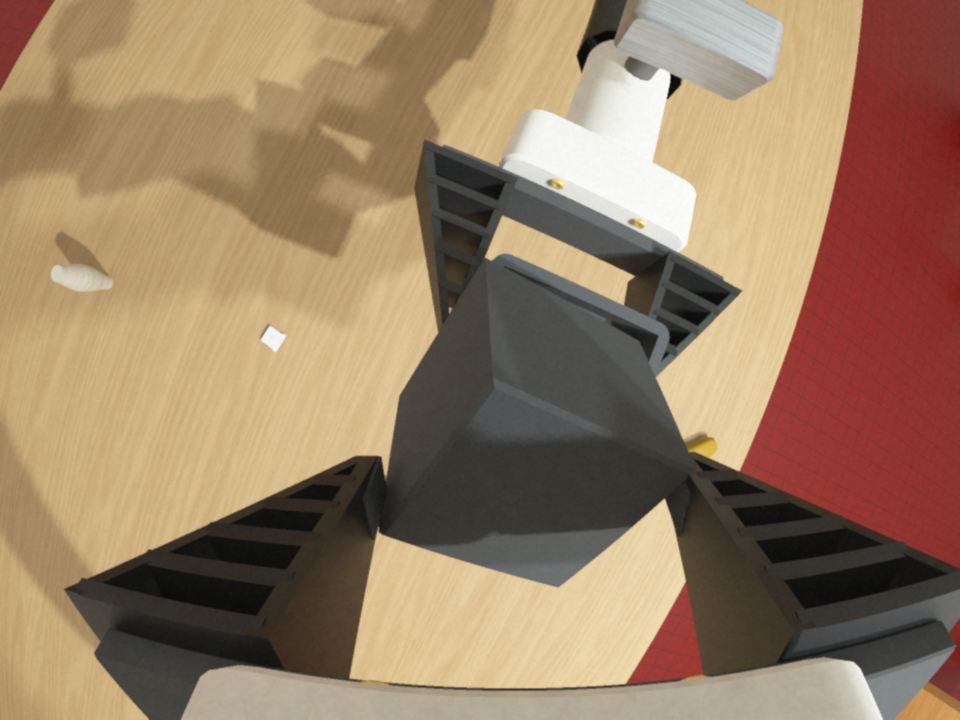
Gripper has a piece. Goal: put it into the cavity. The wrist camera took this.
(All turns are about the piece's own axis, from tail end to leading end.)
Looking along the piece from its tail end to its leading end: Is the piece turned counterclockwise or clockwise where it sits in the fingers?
clockwise

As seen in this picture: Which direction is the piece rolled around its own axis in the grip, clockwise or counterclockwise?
clockwise

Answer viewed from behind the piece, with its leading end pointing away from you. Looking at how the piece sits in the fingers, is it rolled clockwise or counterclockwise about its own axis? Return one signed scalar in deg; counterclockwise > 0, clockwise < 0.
-32.7

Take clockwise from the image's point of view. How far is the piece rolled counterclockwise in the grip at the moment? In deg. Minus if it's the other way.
-32.7
